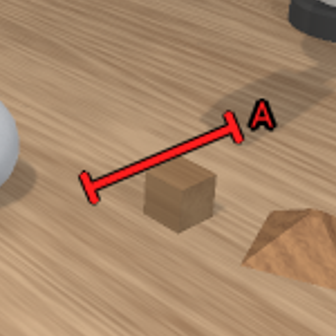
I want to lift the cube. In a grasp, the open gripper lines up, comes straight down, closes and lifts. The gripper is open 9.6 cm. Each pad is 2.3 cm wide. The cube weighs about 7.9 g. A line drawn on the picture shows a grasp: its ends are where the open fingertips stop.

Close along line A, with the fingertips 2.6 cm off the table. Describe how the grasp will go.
The fingers miss it, and close on air.
